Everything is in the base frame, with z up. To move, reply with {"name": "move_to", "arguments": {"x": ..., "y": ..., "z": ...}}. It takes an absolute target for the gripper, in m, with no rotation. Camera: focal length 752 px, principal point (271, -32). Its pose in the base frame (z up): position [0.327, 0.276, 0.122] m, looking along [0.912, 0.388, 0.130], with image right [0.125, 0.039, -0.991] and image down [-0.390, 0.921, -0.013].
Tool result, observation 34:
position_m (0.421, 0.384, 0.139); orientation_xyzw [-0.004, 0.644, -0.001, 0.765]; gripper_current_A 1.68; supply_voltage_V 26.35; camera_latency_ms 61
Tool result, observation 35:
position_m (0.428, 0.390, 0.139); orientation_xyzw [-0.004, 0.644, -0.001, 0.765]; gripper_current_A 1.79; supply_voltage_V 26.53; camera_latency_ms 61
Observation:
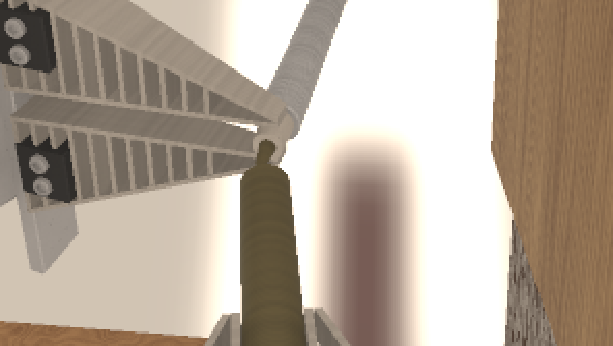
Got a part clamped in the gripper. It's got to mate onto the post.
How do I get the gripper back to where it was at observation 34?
{"name": "move_to", "arguments": {"x": 0.421, "y": 0.384, "z": 0.139}}
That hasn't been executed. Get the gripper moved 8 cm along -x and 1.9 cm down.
{"name": "move_to", "arguments": {"x": 0.348, "y": 0.390, "z": 0.120}}
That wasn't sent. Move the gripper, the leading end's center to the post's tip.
{"name": "move_to", "arguments": {"x": 0.435, "y": 0.390, "z": 0.141}}
